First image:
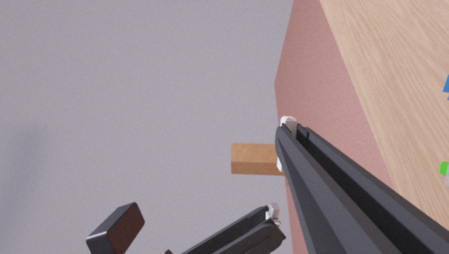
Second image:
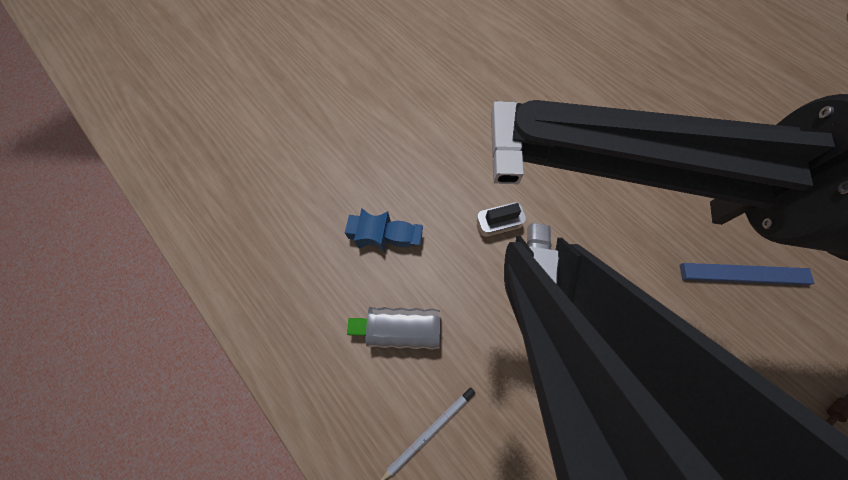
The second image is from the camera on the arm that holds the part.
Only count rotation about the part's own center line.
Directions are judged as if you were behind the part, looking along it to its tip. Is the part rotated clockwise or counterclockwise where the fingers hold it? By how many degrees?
clockwise, 6°

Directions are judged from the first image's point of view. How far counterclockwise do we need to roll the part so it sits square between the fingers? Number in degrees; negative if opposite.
-6

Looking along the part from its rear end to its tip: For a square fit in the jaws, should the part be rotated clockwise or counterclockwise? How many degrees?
counterclockwise, 6°
